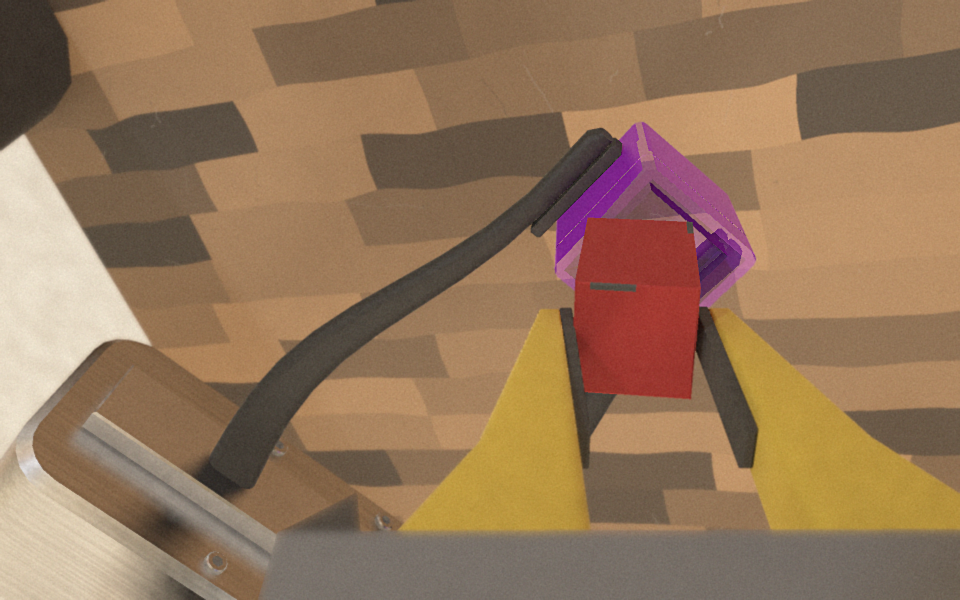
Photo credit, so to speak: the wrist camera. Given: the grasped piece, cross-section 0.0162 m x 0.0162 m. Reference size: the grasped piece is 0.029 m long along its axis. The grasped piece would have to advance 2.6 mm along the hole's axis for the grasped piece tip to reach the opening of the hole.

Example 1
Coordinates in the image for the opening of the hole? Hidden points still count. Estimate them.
(654, 265)
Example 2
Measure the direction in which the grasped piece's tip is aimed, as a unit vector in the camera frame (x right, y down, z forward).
[0.16, -0.37, 0.91]
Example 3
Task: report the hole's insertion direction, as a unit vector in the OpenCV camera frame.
[0.08, -0.42, 0.90]
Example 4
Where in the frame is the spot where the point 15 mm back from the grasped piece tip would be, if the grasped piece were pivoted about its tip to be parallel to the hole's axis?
(643, 307)
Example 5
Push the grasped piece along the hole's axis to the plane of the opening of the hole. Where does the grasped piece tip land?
(635, 261)
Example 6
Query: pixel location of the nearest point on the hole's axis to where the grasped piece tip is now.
(655, 271)
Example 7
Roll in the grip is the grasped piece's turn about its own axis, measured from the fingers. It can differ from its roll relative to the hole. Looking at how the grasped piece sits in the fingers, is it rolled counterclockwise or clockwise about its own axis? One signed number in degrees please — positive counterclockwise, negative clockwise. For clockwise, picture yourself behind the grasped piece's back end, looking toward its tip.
-0.4
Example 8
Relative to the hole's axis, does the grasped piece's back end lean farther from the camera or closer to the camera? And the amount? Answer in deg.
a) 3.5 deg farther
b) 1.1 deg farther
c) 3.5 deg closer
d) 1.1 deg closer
c
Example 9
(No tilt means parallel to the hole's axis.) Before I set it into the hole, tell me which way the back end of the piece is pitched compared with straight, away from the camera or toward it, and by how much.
Toward the camera by 3.5°
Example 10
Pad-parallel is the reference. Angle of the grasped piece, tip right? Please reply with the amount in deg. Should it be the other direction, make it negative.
+8.5
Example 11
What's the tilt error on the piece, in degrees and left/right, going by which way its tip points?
3.7° right
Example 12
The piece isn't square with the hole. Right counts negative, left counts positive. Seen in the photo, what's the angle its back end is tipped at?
3.7°
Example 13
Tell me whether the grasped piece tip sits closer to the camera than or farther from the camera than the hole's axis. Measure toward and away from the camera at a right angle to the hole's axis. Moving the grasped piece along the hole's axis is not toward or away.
Closer
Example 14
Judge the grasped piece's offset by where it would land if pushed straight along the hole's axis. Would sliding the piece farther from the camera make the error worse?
No
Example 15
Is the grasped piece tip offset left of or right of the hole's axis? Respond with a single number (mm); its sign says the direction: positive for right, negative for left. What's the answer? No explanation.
-2.8
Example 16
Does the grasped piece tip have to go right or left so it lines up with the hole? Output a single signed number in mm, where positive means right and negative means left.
+2.8
